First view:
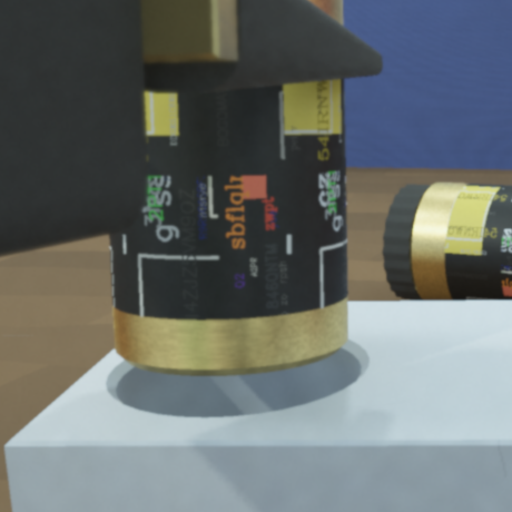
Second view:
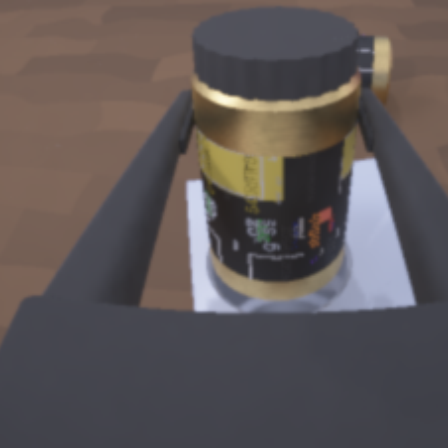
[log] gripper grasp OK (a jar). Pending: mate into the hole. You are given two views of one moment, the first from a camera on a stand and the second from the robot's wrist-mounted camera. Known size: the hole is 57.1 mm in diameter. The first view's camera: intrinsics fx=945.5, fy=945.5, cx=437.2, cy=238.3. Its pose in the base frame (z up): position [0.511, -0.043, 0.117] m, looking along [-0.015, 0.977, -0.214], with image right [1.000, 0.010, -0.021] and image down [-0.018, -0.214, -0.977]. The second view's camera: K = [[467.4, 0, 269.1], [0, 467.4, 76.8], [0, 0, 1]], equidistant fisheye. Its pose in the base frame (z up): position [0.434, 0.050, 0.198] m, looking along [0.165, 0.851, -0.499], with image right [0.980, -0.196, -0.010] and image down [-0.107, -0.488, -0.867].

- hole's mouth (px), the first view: (241,366)
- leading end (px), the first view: (234,348)
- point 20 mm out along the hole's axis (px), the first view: (235,285)
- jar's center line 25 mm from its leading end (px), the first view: (231,243)
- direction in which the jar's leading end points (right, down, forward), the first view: [0.01, 0.99, 0.12]
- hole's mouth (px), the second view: (279,258)
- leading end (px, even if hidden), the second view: (277,253)
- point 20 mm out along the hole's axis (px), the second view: (279,227)
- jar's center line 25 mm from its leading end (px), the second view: (276,207)
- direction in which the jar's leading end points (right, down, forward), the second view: [0.01, 0.91, 0.41]
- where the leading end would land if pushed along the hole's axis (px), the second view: (277,259)
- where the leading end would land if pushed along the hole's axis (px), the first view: (236,367)

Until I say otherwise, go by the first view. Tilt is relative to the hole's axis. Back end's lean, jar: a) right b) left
a

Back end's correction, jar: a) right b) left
b

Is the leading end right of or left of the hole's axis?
left

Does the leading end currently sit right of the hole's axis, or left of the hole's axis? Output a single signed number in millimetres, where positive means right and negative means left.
-1

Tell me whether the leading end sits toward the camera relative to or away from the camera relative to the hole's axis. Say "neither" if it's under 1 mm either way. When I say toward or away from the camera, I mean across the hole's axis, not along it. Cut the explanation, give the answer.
neither

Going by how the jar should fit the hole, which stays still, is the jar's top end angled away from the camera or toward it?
The top end is angled 5 degrees away from the camera.

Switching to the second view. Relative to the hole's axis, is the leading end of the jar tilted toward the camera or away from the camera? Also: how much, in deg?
toward, 5°

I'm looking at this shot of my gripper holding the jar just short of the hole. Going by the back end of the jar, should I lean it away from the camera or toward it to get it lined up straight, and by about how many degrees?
Toward the camera, 5°
